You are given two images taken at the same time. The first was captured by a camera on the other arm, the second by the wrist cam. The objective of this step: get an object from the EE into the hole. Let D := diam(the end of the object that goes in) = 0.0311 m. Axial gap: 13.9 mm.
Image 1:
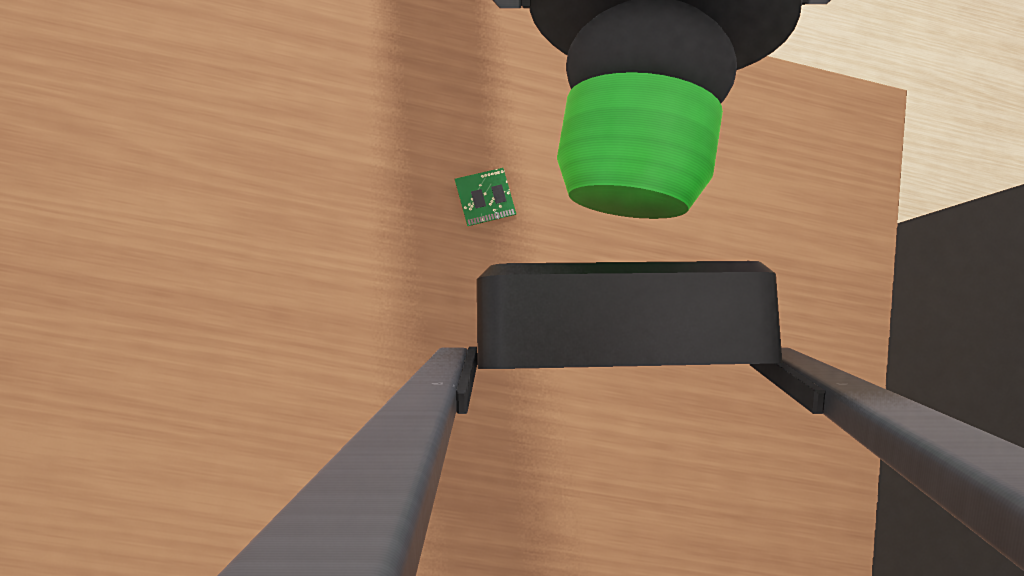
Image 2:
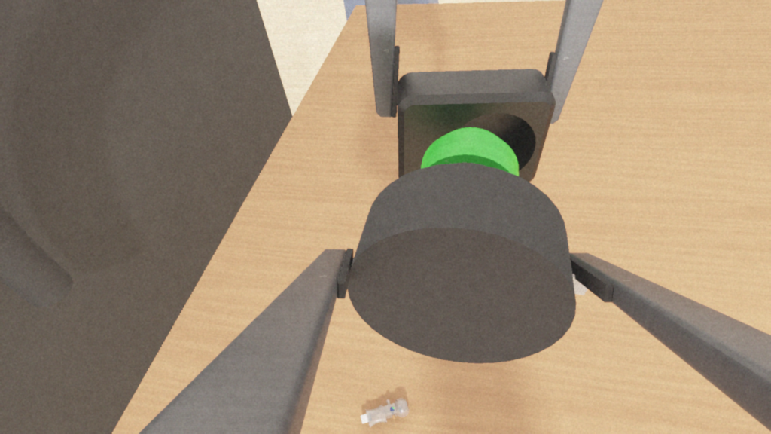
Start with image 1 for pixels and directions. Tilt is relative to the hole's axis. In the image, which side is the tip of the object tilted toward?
Left
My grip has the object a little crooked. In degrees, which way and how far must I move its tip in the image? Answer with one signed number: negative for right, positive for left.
-11°
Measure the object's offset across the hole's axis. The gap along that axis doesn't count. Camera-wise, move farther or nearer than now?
Farther
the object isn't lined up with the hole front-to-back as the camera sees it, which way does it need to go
back, away from the camera
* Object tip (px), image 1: (627, 203)
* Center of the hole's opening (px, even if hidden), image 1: (571, 277)
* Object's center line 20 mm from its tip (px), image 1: (642, 108)
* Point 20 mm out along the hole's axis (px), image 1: (568, 185)
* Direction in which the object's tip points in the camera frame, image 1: [-0.17, 0.98, -0.08]
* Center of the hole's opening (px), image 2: (491, 150)
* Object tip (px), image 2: (470, 157)
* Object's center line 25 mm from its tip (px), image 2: (465, 207)
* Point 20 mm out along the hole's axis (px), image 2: (500, 186)
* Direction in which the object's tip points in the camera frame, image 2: [0.20, -0.69, 0.70]
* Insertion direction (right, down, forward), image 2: [0.01, -0.73, 0.69]
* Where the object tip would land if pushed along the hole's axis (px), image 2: (465, 133)
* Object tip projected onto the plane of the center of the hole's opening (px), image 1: (630, 271)
